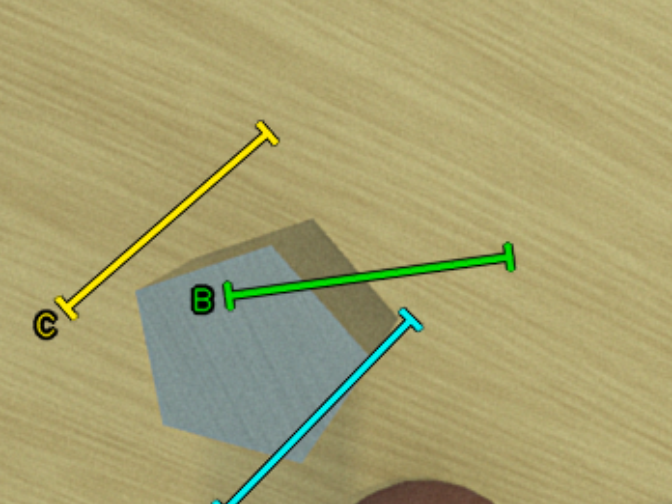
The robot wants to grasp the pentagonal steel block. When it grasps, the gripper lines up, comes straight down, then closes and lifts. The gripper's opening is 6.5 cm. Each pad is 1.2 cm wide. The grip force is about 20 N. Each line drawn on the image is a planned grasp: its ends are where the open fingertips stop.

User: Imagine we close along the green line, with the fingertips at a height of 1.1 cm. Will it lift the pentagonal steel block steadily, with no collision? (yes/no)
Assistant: no
